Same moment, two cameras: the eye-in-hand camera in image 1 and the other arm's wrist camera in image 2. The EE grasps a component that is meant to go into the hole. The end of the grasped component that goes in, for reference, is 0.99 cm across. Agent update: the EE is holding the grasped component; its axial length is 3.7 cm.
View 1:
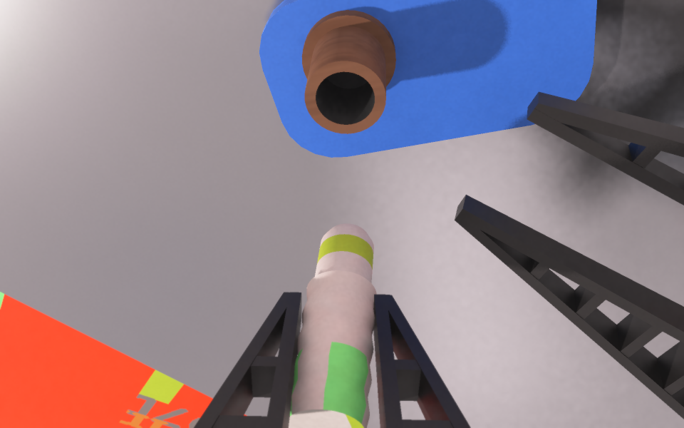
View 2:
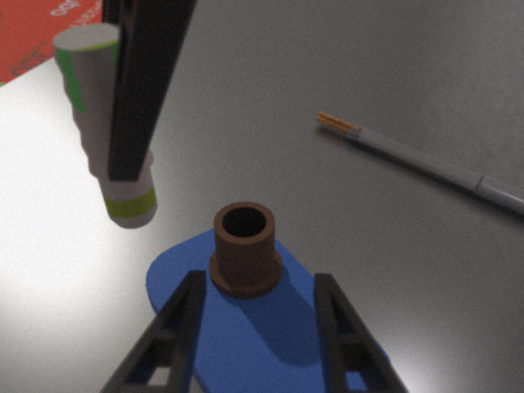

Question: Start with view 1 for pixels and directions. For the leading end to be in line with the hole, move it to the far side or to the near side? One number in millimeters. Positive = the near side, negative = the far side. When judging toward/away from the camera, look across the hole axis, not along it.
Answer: +23.4
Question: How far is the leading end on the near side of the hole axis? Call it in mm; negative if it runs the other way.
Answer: -23.4
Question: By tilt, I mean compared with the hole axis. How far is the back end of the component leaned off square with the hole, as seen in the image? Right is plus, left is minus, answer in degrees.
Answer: -2°
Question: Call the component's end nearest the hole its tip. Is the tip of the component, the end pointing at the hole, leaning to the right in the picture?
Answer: Yes
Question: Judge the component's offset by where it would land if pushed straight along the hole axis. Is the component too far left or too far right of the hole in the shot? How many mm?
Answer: Right, 2.4 mm
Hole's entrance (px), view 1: (345, 99)
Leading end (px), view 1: (348, 238)
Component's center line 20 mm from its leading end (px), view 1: (337, 326)
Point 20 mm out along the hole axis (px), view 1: (338, 168)
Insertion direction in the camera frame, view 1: [0.05, -0.66, 0.75]
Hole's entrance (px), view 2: (244, 221)
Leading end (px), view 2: (134, 216)
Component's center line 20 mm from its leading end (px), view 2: (113, 131)
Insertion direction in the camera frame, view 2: [0.00, 0.76, 0.66]
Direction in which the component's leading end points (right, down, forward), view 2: [0.03, 0.78, 0.63]
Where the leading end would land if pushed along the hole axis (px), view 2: (142, 251)
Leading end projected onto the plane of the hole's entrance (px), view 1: (350, 202)
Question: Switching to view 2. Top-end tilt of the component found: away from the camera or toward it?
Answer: The top end is tilted 2° away from the camera.
